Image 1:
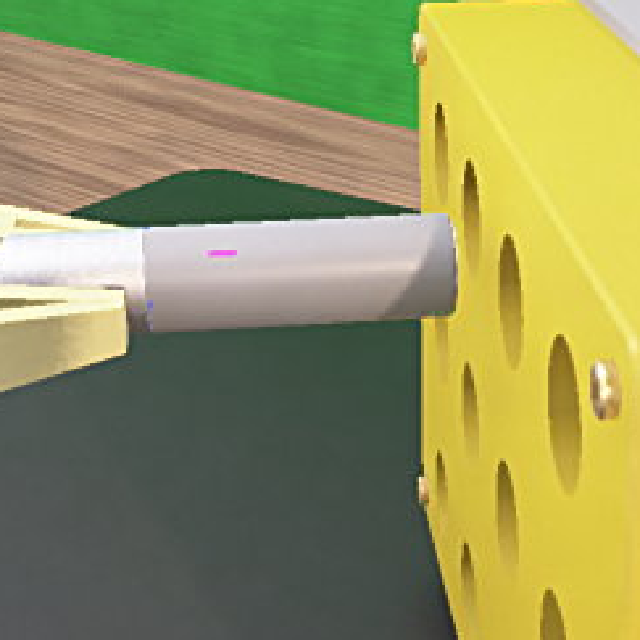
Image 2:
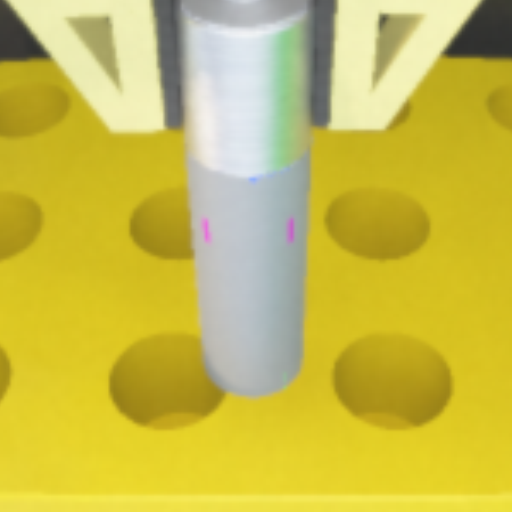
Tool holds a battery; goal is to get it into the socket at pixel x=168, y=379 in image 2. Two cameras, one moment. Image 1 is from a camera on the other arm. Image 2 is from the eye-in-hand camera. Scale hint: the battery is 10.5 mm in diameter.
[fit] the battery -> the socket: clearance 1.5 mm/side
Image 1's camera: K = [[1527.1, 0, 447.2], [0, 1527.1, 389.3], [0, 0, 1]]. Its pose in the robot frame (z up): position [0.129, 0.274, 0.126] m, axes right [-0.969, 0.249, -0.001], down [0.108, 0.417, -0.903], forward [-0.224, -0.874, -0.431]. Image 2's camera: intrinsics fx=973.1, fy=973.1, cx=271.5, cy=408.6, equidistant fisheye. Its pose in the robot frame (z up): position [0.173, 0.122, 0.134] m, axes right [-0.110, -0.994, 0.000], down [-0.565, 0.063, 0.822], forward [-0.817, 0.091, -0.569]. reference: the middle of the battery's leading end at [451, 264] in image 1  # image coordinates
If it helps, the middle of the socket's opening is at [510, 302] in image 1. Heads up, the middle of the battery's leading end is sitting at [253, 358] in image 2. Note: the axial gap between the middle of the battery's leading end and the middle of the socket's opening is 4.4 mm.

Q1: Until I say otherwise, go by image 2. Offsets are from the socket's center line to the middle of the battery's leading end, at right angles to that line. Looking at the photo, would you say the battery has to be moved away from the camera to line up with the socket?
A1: Yes

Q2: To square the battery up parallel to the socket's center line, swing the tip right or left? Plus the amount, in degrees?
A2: 0°

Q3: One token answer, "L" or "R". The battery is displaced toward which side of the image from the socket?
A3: R

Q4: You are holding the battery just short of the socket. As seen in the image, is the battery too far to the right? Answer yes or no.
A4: Yes
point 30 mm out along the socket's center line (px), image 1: [197, 320]
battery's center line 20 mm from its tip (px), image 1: [253, 275]
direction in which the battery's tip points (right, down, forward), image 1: [0.99, -0.06, 0.13]
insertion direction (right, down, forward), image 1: [0.99, -0.06, 0.13]
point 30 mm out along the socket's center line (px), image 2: [140, 174]
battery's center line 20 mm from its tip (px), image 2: [250, 223]
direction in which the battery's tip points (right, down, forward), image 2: [0.00, 0.57, 0.82]
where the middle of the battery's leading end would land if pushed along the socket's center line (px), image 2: [253, 383]
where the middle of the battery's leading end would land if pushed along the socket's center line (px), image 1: [494, 262]
